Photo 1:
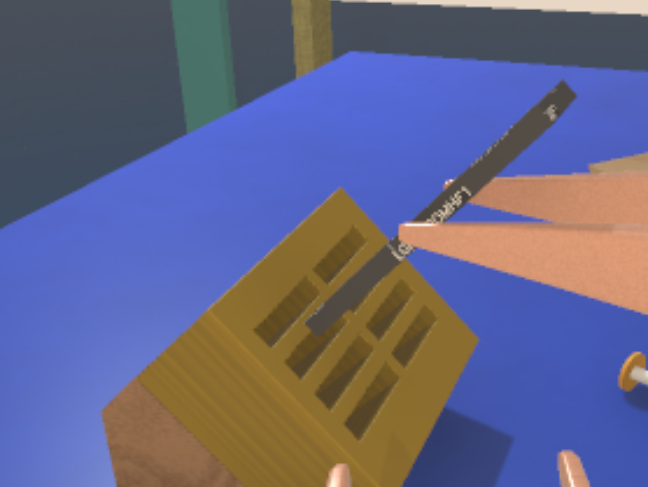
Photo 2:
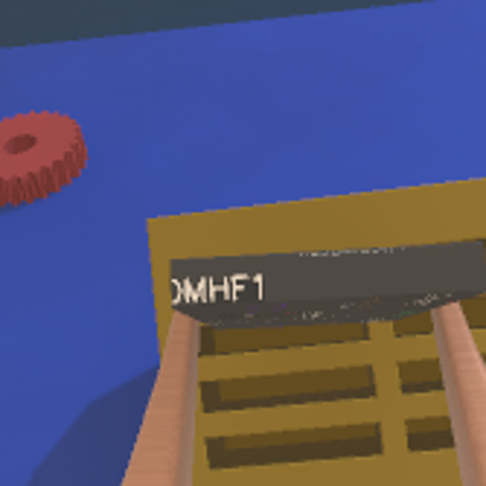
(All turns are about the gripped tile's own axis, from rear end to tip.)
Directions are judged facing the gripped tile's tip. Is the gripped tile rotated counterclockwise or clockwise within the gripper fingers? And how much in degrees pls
0.0°
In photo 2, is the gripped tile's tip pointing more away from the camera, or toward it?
Away
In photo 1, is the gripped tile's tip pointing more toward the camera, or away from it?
Away
